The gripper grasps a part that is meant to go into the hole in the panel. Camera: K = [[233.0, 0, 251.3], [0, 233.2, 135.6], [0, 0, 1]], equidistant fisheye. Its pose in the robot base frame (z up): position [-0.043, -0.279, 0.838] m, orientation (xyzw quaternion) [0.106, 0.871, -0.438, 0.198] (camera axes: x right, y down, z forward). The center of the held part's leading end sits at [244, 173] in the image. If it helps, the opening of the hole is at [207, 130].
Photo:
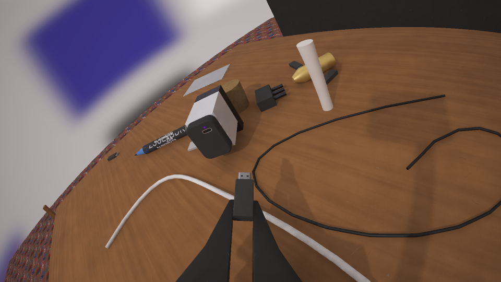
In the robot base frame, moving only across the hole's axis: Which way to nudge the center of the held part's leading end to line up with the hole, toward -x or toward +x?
+x
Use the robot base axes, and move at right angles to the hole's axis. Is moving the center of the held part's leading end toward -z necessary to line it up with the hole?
no
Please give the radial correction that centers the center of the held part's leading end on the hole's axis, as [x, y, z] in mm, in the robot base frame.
[36.1, -0.8, 6.5]
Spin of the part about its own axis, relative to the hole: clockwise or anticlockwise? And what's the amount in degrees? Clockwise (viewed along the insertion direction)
Hard to tell from this view: somewhere between 56.0° clockwise and 25.0° clockwise. I'd look again from closer, or from another side.
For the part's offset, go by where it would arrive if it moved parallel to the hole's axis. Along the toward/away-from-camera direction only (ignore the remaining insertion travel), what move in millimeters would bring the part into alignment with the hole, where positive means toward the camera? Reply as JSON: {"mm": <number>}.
{"mm": -16.8}
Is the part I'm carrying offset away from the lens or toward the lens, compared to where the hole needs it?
It's offset toward the lens.
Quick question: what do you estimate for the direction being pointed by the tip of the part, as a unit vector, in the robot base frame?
[-0.02, -1.00, 0.00]
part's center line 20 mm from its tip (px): [243, 198]
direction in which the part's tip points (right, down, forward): [0.01, -0.60, 0.80]
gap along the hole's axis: 60.4 mm
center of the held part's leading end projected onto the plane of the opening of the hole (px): [247, 121]
